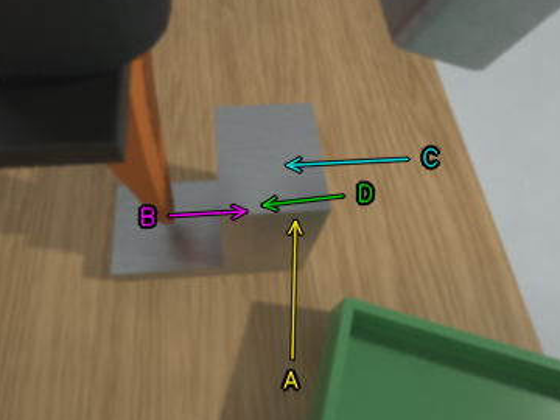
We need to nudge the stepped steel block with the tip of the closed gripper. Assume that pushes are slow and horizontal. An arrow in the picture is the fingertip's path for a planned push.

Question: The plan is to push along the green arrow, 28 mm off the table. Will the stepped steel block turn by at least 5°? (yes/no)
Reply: no
